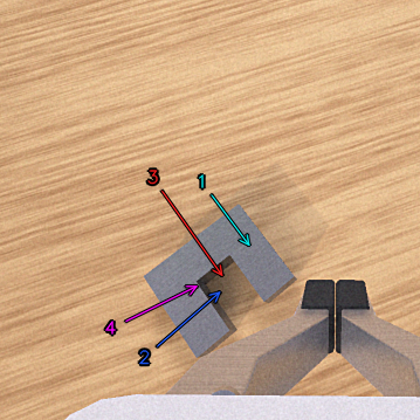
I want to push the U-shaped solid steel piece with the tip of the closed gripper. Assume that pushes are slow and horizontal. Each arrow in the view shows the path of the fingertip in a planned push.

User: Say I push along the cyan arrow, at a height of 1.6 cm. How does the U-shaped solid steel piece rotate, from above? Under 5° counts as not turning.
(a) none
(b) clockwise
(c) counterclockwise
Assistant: b
